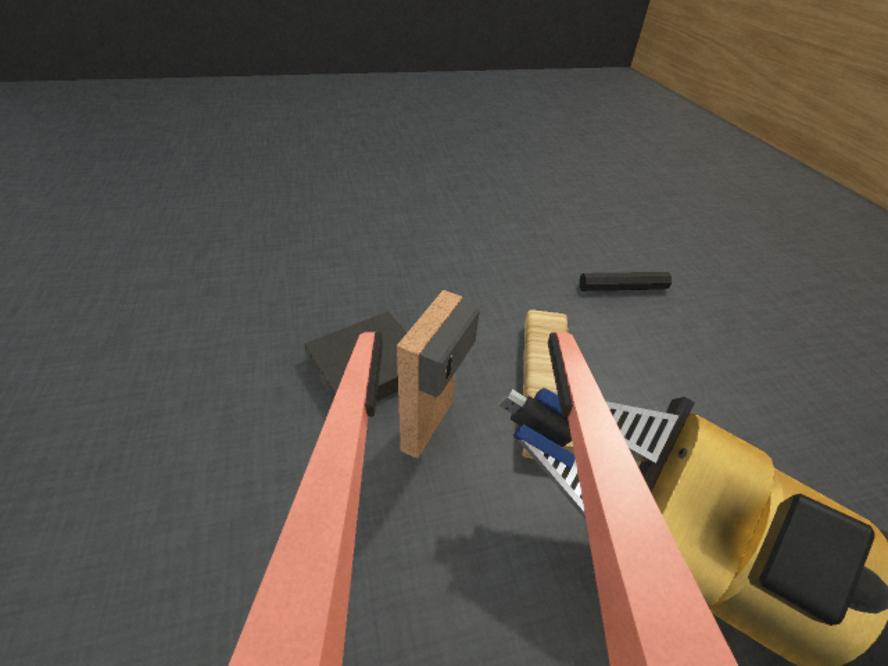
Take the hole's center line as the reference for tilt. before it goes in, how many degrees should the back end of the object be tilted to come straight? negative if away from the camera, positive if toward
+19°

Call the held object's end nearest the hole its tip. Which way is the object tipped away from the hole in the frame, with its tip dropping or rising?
rising

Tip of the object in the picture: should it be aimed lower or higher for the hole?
lower

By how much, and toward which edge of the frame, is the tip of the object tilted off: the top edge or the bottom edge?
9° toward the top edge

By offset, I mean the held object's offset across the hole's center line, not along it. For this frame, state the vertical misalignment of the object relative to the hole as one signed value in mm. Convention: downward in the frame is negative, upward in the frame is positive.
-3.1 mm

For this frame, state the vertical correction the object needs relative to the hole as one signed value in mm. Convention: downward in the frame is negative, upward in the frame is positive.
+3.1 mm

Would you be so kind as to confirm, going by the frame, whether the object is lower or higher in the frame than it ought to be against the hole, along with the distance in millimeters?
Lower, 3.1 mm
